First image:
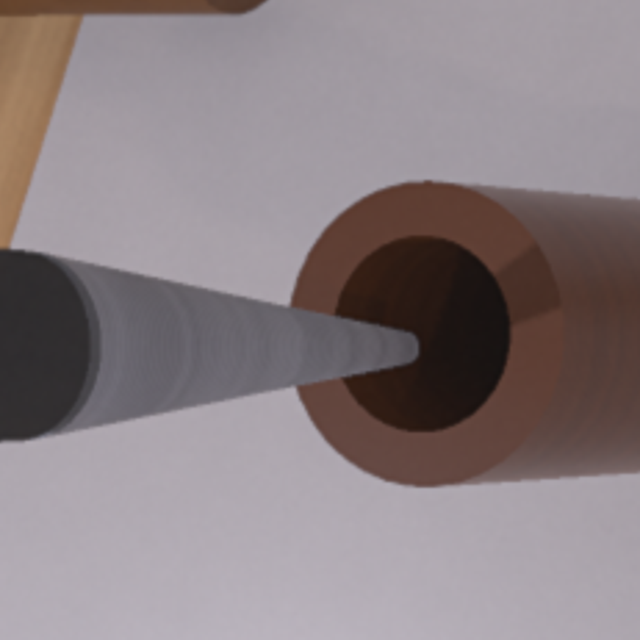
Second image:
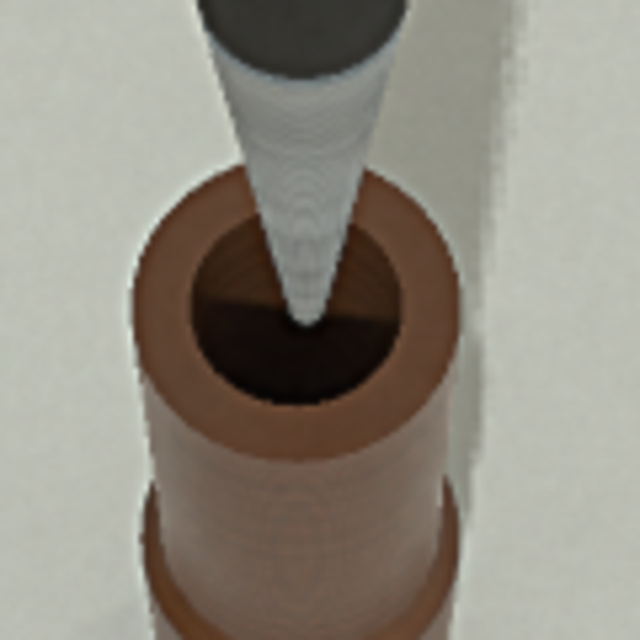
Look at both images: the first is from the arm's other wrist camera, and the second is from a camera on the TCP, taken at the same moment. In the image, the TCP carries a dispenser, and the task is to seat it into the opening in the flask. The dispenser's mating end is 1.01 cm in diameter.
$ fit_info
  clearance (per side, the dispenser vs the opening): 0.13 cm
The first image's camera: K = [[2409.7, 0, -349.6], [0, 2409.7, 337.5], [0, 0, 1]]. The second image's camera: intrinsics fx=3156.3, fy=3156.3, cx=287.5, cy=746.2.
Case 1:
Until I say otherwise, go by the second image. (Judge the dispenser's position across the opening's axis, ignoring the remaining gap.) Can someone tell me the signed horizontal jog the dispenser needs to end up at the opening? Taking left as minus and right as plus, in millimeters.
-1 mm
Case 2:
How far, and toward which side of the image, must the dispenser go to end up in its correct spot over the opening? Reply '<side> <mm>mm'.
left 1mm
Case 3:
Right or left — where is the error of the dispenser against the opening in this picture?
Right
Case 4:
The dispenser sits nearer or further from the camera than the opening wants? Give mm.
Nearer, 1 mm.
